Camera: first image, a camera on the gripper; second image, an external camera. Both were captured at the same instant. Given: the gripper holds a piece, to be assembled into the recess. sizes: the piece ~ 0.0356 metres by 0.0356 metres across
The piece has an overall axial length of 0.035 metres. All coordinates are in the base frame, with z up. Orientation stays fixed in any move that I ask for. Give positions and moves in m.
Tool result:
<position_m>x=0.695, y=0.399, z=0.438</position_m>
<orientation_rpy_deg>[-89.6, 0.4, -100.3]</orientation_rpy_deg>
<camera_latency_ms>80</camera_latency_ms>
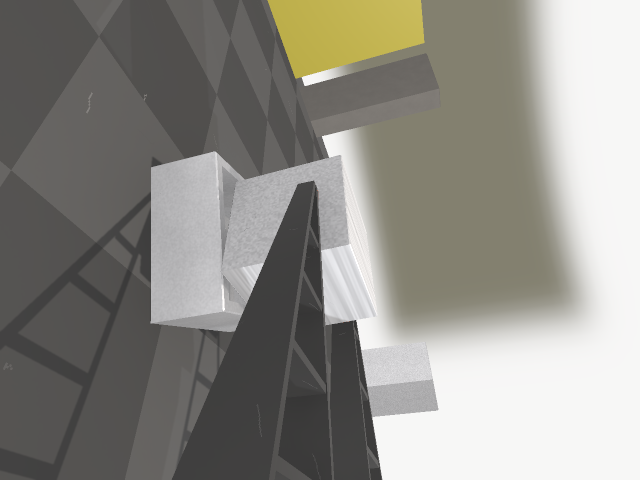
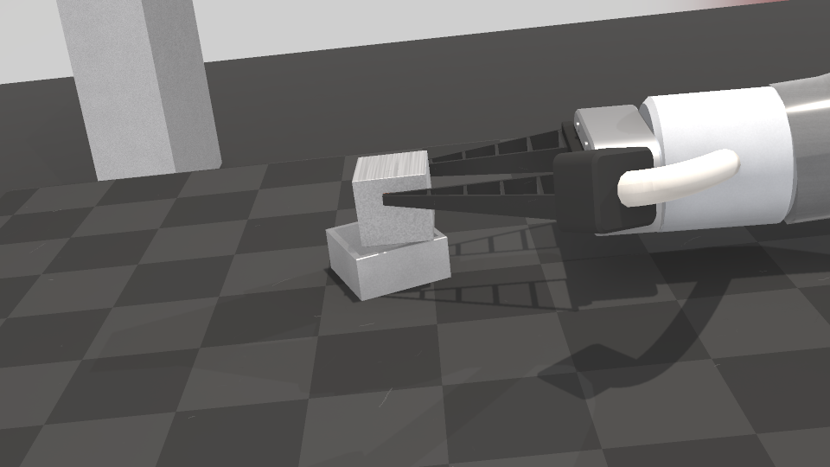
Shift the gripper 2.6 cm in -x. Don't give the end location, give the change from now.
x=-0.026, y=0.000, z=0.000
